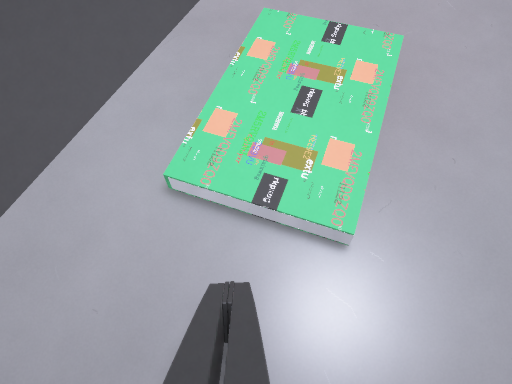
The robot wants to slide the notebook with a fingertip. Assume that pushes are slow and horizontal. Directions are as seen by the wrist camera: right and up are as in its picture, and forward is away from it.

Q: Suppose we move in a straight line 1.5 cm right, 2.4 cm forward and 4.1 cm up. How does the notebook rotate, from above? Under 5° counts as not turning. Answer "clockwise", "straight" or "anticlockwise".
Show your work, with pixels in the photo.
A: The push goes from [230, 299] to [269, 188].
In the photo, it goes mostly up.
The center of mass is at [298, 104].
The push's line passes through the center of mass.
Pushing up, through the center of mass, slides it with almost no turn.
Answer: straight

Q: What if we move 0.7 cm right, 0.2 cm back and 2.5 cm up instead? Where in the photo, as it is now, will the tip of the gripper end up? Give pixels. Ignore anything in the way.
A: [249, 230]
